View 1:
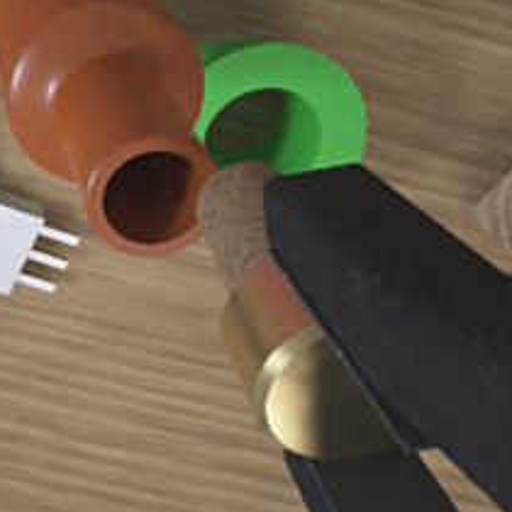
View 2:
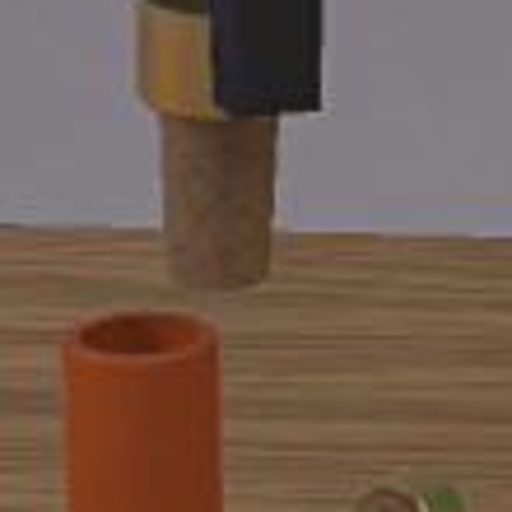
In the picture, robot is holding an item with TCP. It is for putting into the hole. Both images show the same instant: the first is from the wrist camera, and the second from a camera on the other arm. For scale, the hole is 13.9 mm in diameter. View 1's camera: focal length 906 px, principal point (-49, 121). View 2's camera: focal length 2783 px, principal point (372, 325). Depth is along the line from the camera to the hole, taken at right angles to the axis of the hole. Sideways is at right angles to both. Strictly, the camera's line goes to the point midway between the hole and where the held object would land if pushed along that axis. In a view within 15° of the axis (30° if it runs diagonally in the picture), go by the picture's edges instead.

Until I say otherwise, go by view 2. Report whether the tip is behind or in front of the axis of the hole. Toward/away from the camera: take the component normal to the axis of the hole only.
behind
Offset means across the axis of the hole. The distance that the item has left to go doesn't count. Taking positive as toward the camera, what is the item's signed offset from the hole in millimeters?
-3.5 mm
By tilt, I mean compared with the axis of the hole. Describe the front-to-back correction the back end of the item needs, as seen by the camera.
Leaning away from the camera
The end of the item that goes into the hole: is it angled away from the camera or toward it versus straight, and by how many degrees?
Away from the camera, 5°
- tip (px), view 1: (243, 202)
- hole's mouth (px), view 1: (154, 198)
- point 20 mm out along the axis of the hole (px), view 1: (194, 281)
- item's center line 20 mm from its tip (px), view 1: (303, 305)
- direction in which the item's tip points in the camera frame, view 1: [-0.03, -0.46, 0.89]
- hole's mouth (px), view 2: (139, 334)
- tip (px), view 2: (218, 271)
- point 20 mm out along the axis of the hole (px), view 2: (134, 165)
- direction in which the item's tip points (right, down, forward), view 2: [-0.03, 0.92, 0.40]
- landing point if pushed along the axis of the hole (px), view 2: (219, 322)
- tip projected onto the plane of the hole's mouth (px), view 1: (228, 180)
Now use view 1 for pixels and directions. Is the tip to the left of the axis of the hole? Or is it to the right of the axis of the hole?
right
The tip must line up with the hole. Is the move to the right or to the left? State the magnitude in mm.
9.4 mm left
